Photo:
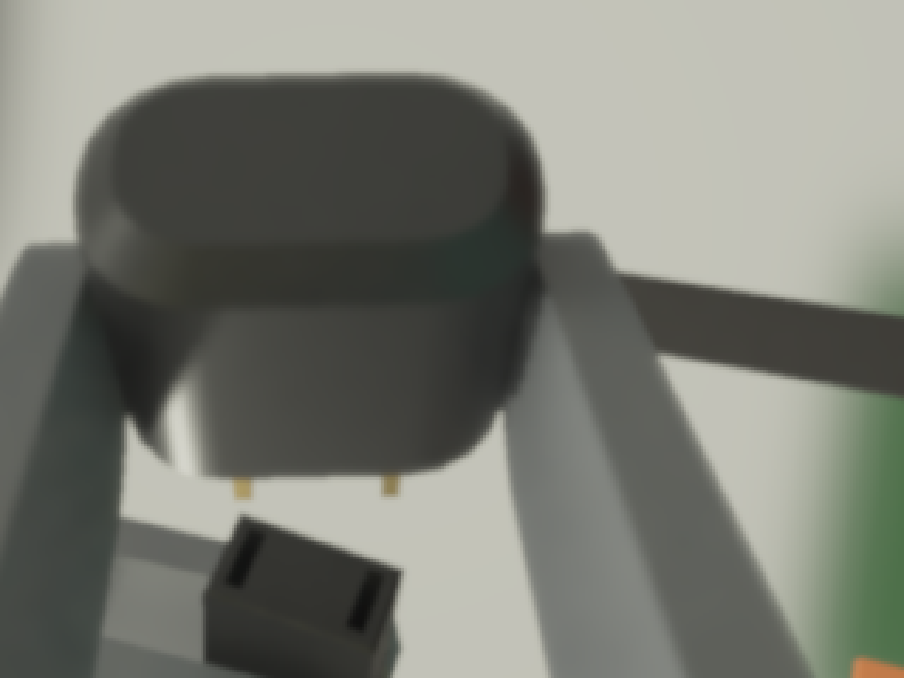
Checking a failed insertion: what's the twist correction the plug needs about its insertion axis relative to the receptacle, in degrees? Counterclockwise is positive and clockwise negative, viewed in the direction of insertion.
-21°
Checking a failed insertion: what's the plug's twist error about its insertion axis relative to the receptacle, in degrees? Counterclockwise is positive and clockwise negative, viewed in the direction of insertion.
21°
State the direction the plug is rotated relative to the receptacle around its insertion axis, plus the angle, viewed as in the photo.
counterclockwise, 21°
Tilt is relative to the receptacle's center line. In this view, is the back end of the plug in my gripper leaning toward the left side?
Yes
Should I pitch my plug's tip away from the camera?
No.
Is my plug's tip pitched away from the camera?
Yes.
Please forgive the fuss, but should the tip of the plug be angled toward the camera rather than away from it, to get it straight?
Yes
